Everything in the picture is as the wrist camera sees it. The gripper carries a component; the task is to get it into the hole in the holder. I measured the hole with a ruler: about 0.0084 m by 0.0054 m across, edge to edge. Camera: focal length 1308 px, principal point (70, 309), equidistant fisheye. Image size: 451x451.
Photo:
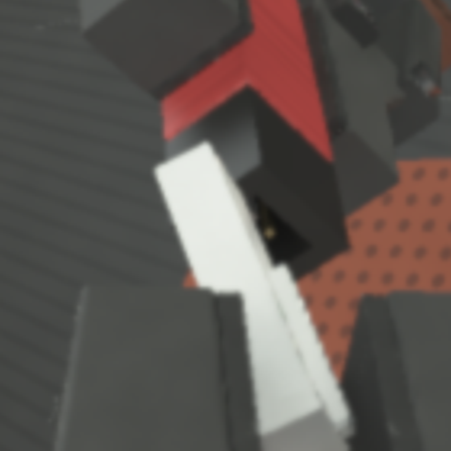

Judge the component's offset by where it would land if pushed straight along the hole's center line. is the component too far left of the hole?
yes

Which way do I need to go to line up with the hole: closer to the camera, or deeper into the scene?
Deeper into the scene.

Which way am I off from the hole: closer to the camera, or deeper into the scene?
Closer to the camera.

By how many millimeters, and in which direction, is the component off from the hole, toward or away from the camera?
8.4 mm toward the camera

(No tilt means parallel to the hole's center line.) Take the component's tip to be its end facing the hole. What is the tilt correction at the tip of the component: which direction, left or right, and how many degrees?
Right, 13°

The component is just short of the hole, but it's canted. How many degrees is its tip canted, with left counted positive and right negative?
+13°

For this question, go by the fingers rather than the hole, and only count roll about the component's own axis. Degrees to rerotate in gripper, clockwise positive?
+28°

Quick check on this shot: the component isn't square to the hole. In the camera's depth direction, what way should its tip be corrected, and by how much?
Away from the camera, 9°

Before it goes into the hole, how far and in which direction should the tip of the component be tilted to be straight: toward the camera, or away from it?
9° away from the camera

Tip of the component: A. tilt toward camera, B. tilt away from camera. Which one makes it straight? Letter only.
B

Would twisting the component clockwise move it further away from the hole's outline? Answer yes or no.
Yes

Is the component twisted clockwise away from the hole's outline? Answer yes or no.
Yes
